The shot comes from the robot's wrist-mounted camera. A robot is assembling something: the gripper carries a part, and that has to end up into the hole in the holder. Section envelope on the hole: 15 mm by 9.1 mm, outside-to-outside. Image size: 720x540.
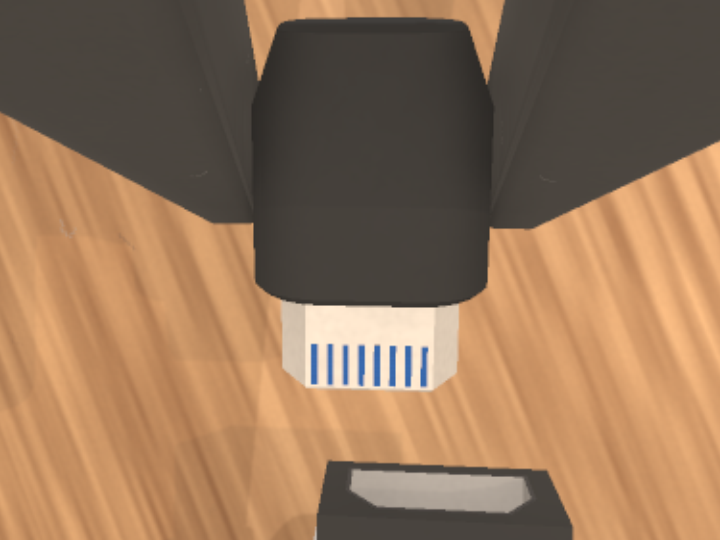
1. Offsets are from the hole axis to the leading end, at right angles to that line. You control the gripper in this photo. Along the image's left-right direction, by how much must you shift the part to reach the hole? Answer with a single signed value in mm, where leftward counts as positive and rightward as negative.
-6 mm
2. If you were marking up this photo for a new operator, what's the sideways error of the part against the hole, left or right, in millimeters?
Left, 6 mm
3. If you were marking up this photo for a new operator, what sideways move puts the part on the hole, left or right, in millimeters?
Right, 6 mm
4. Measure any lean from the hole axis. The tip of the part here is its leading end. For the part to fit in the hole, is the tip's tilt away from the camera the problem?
Yes
